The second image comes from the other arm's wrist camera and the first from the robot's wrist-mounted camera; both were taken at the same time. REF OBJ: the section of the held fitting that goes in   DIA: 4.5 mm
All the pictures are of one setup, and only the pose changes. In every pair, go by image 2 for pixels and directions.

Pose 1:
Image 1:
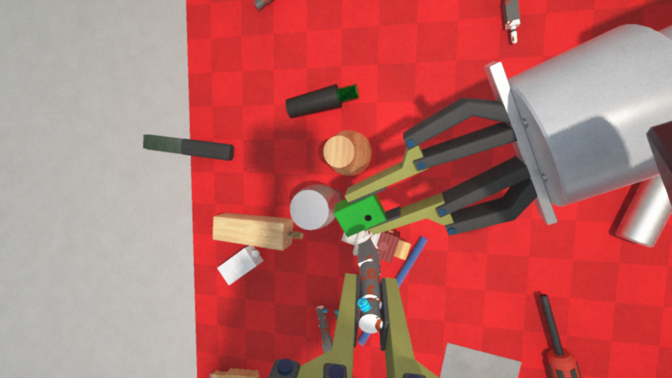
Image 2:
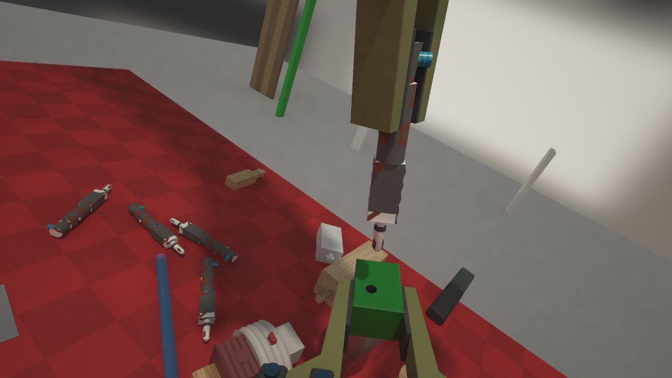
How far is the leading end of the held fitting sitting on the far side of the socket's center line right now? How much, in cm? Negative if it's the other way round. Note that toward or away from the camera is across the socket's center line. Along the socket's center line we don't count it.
0.00
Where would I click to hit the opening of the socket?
[371, 289]
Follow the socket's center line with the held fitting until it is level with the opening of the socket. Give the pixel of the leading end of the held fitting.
[371, 289]

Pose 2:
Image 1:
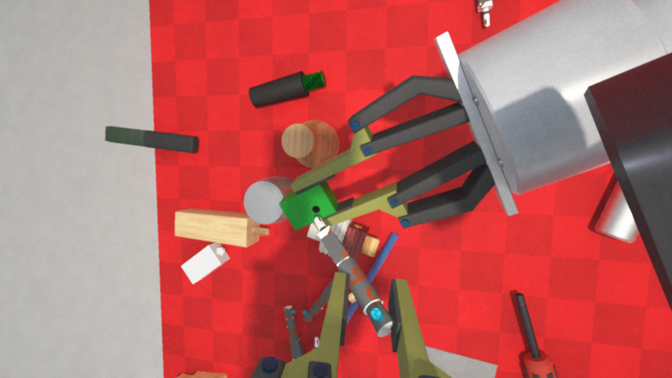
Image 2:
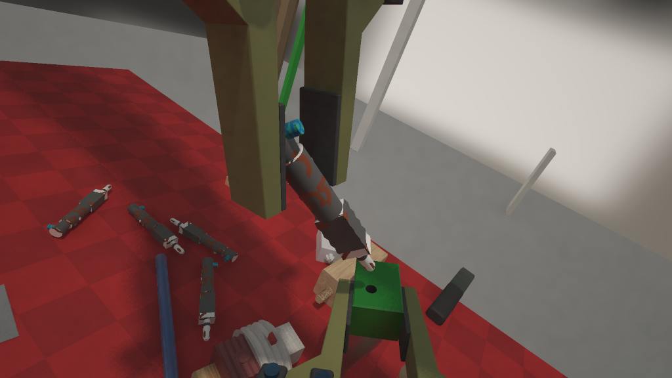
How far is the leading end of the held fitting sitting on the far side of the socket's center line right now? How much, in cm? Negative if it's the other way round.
-0.19
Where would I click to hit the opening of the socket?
[371, 289]
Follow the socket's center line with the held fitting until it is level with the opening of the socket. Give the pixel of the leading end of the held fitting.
[368, 291]

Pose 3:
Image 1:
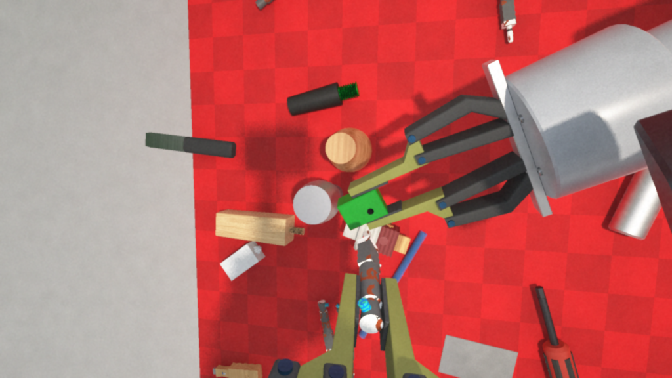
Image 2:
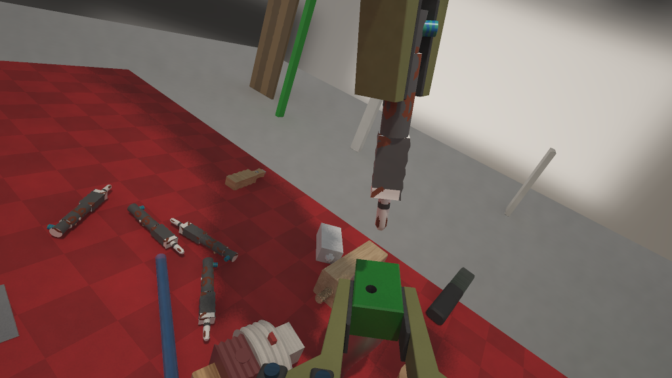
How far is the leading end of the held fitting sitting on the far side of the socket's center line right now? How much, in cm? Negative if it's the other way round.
0.28
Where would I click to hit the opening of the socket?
[371, 289]
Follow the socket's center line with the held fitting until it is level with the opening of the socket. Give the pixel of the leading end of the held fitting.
[372, 284]
